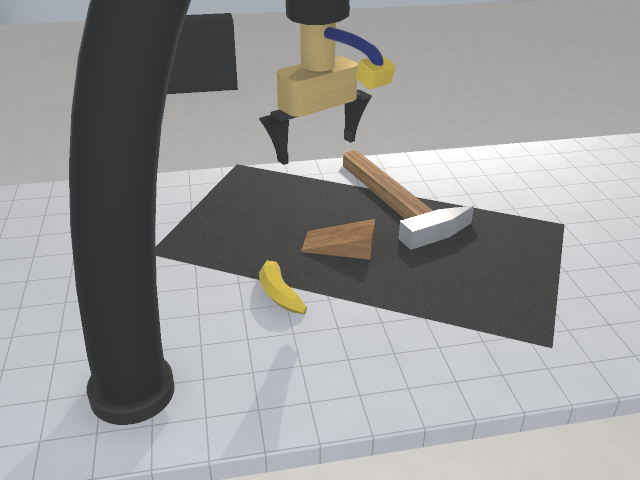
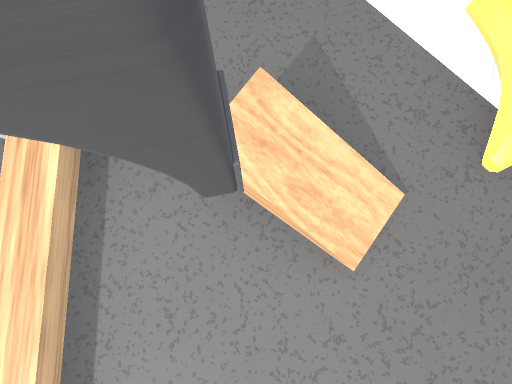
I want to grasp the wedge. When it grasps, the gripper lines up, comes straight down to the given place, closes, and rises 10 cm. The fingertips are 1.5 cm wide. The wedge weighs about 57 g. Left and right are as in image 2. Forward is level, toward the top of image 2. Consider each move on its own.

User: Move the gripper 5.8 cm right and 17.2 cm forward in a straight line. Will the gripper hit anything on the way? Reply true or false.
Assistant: false

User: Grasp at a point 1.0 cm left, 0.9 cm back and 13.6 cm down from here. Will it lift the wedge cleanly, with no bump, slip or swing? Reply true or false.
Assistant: false

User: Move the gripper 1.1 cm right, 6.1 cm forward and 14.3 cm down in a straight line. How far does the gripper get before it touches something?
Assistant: About 12.4 cm

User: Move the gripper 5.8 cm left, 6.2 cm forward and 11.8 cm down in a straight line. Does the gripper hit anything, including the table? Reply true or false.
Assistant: true
